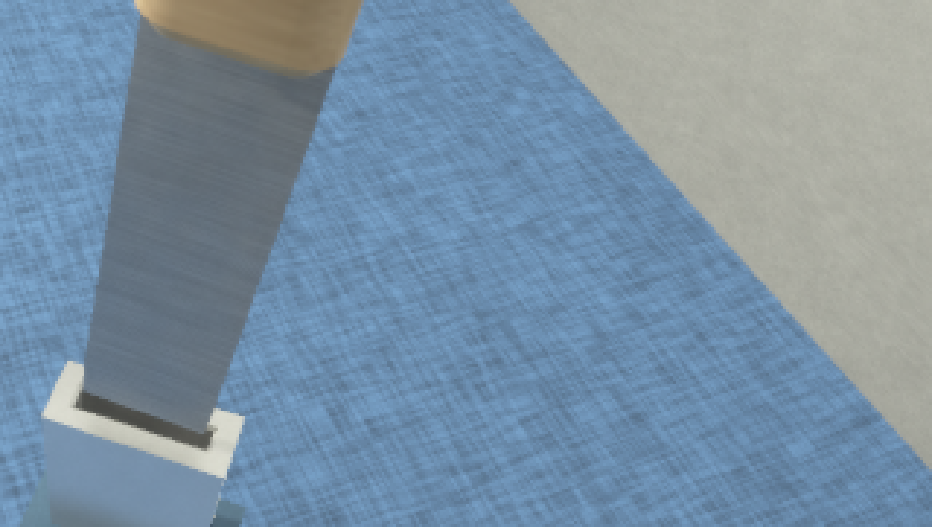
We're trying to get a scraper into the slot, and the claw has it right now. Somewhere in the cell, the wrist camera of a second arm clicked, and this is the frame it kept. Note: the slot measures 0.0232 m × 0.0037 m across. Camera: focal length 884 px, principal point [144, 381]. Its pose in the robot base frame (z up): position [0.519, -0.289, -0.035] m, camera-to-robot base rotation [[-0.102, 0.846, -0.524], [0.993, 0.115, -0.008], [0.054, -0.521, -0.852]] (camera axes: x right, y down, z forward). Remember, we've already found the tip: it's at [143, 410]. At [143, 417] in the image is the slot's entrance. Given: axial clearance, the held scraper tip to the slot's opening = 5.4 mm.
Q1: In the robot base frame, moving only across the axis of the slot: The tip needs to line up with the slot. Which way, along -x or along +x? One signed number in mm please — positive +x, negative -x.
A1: -1.9
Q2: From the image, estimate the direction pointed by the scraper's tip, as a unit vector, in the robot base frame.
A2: [0.15, -0.09, -0.99]
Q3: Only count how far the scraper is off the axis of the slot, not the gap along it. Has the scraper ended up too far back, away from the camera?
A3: No
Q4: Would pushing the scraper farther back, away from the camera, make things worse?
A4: No
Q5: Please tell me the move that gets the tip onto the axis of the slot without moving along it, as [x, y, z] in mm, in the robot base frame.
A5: [-1.9, 0.1, 0.0]
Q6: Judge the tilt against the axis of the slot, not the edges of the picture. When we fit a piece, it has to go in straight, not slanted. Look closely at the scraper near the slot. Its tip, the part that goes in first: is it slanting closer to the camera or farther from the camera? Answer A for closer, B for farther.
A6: A
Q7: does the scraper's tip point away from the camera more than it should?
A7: no
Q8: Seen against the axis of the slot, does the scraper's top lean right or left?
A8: Right
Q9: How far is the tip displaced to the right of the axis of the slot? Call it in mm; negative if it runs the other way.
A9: -0.1
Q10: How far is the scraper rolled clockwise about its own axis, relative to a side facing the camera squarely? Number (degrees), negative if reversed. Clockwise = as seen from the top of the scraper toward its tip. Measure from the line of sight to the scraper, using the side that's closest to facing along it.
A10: +7
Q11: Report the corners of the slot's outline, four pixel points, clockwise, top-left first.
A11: [81, 386], [214, 430], [207, 448], [73, 404]
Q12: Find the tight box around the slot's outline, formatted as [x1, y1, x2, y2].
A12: [73, 386, 214, 448]
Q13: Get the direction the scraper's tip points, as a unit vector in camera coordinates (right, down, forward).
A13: [-0.15, 0.63, 0.76]
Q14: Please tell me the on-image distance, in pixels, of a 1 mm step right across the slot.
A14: 6.1
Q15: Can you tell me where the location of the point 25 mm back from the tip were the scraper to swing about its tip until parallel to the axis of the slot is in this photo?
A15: [153, 318]
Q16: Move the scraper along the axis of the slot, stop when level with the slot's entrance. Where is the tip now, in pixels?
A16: [141, 427]
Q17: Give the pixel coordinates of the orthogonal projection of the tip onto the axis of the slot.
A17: [145, 400]
